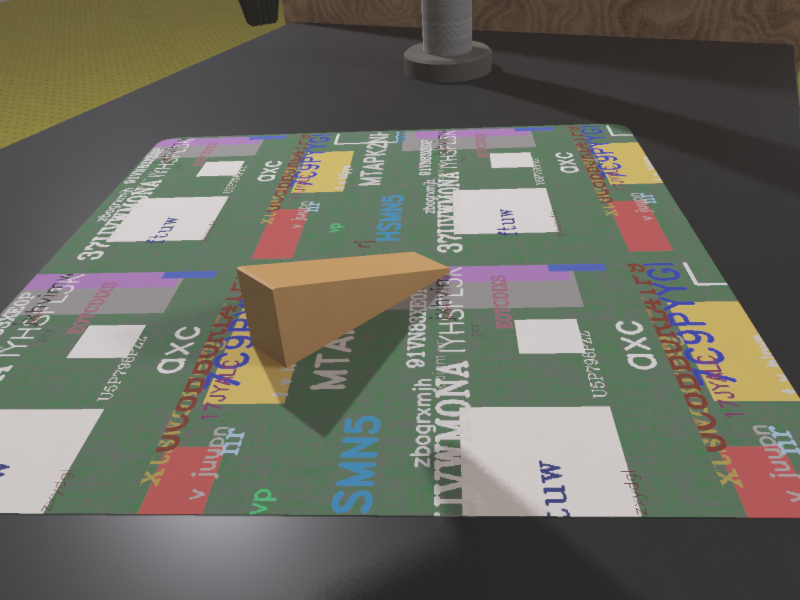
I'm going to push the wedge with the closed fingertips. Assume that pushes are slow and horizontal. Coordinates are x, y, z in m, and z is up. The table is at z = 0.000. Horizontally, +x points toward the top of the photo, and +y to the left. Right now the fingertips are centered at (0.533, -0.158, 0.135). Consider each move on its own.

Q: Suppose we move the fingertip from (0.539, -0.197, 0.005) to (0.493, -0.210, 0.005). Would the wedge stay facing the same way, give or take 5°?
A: No

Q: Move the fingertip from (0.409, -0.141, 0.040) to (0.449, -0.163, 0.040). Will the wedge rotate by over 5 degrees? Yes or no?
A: No

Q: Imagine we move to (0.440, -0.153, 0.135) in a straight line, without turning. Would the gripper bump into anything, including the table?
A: No
